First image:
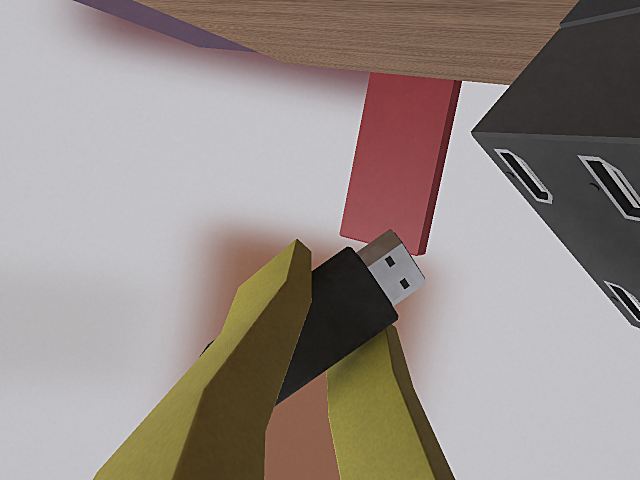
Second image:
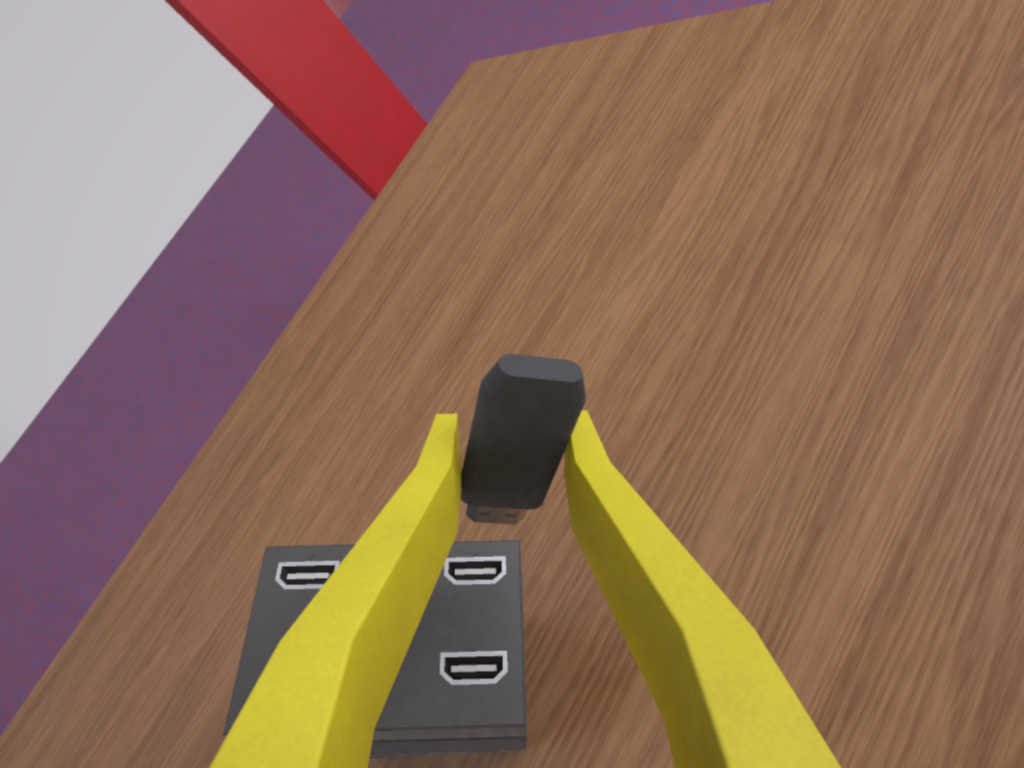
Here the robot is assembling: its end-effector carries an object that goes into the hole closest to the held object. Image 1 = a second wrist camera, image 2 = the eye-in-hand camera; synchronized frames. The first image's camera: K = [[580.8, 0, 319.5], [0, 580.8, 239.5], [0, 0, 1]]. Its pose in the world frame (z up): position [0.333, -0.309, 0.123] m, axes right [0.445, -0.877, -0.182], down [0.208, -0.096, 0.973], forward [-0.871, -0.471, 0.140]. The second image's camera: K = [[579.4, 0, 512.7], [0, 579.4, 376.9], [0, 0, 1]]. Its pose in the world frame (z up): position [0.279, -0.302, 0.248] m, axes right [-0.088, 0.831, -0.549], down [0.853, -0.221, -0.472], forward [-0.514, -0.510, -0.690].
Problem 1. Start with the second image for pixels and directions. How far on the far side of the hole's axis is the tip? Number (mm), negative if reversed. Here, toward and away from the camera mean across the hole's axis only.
3

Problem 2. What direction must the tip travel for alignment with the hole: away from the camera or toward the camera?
Toward

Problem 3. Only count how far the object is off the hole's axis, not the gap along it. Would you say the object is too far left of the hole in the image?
No

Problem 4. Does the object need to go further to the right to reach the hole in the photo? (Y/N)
N

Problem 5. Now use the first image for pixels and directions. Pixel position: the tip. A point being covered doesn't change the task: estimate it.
[410, 257]

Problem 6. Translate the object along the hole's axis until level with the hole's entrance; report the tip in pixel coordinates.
[497, 154]

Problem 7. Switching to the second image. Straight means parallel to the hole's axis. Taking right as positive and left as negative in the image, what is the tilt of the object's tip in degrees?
-13°

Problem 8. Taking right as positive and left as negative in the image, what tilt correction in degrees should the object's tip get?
13°

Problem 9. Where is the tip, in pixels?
[494, 515]

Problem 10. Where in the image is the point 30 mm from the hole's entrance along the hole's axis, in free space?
[466, 531]

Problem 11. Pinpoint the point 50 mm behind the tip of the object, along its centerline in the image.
[540, 368]

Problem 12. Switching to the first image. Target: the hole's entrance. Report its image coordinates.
[526, 176]

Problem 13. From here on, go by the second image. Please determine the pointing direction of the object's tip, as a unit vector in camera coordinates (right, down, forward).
[-0.19, 0.68, 0.70]

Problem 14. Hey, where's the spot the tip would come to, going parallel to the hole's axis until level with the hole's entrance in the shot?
[498, 555]

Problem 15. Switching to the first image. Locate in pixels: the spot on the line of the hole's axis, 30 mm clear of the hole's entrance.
[435, 285]

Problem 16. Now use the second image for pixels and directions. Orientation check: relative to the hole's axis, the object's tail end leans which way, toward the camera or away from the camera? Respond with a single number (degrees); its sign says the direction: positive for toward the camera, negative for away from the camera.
-7

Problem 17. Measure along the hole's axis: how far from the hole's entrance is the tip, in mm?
29 mm

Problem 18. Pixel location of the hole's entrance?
[475, 570]
